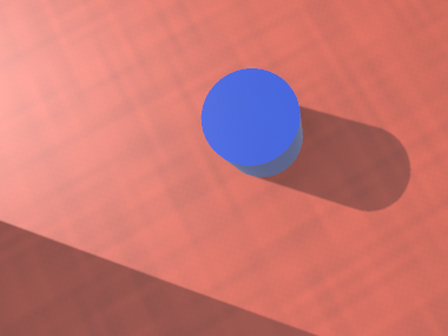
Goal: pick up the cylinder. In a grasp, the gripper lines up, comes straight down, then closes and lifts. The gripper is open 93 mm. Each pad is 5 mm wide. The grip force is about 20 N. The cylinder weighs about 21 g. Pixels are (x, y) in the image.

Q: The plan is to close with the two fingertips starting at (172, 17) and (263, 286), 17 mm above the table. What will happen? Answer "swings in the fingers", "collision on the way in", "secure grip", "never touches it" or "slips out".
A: slips out
